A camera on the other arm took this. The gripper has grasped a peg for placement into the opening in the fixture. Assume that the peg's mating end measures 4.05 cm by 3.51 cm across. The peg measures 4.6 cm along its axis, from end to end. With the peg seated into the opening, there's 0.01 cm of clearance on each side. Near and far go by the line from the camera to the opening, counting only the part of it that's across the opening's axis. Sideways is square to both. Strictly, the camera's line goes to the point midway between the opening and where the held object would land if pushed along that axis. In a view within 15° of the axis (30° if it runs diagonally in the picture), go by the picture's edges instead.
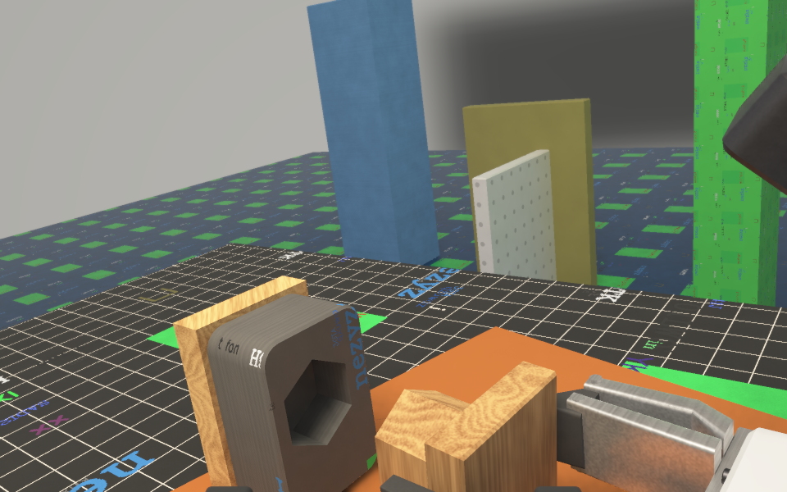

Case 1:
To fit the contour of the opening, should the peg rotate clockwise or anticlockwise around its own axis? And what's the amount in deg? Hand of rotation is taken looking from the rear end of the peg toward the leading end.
Clockwise, 1°
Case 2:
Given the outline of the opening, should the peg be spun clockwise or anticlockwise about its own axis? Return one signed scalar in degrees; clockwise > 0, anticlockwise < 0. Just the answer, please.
1
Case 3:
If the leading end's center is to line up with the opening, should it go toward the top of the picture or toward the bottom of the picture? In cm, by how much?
Up, 0.02 cm
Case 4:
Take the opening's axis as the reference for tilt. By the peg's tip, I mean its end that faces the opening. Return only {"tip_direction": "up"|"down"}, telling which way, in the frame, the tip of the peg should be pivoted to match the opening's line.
{"tip_direction": "down"}
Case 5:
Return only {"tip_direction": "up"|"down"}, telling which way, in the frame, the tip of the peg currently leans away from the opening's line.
{"tip_direction": "up"}
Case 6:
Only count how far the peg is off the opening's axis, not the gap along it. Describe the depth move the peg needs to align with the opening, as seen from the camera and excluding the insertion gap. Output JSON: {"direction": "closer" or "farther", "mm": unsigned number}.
{"direction": "closer", "mm": 1.4}
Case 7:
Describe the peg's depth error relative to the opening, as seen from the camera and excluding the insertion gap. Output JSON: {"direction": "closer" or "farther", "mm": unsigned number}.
{"direction": "farther", "mm": 1.4}
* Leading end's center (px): (408, 435)
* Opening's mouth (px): (319, 403)
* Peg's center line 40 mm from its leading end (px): (499, 477)
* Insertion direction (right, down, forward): [-0.76, -0.09, 0.64]
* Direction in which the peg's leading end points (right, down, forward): [-0.75, -0.16, 0.64]
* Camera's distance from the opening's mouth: 28.5 cm
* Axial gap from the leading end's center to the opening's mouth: 4.74 cm
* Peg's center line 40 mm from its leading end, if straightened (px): (501, 468)
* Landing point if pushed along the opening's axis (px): (321, 404)
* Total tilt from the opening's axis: 4°
